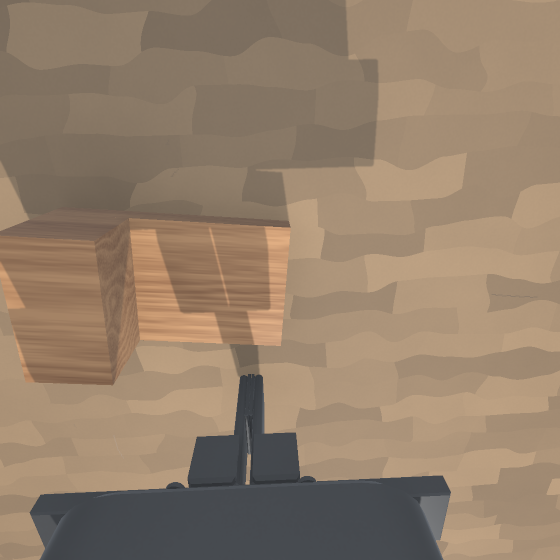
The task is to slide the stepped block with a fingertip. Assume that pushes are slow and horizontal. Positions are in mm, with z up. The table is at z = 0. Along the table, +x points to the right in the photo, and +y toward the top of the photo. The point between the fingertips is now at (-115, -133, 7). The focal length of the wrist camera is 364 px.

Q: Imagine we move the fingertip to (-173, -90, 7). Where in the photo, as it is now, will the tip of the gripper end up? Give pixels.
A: (86, 298)

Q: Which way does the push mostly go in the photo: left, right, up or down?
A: left

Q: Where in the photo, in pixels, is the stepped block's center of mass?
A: (134, 287)

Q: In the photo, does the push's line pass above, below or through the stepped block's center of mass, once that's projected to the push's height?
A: Below it

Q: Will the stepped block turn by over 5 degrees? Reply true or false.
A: true

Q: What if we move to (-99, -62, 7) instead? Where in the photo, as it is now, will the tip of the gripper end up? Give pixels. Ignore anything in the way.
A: (293, 220)

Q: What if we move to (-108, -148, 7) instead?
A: (268, 420)

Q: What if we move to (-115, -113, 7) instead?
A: (249, 351)
